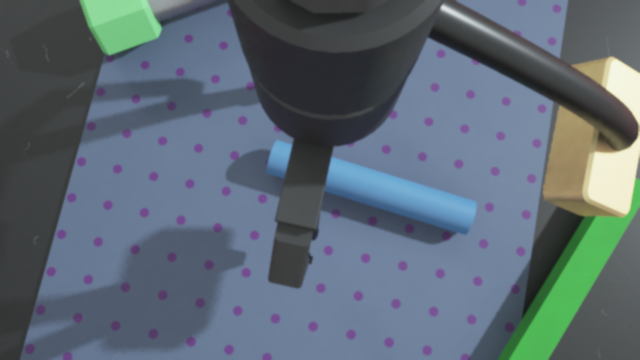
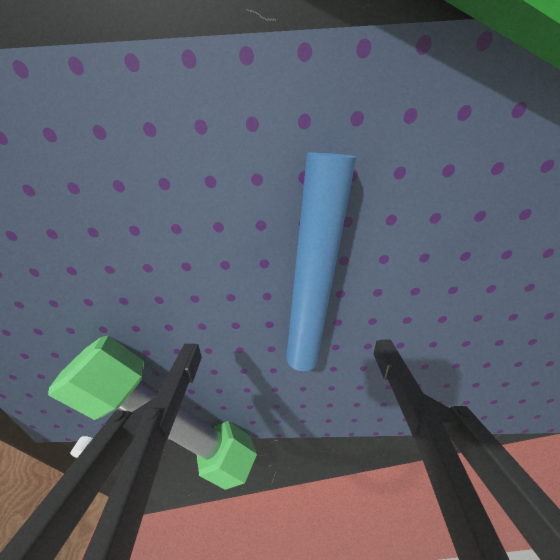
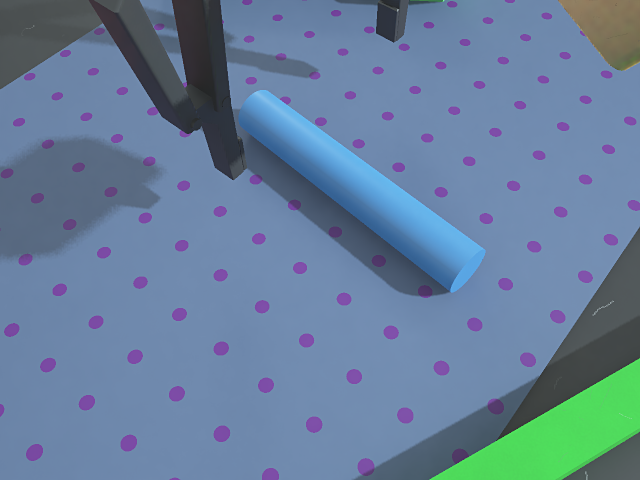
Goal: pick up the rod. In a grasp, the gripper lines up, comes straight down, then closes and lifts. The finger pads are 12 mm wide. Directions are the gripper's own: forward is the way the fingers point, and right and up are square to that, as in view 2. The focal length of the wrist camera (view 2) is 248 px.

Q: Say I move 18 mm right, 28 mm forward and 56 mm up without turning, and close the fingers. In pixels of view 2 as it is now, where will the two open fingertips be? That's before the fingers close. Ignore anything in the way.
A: [225, 248] and [404, 243]

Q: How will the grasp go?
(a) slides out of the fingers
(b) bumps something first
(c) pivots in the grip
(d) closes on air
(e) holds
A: e

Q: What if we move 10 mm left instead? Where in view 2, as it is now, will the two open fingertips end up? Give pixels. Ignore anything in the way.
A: [184, 350] and [358, 347]
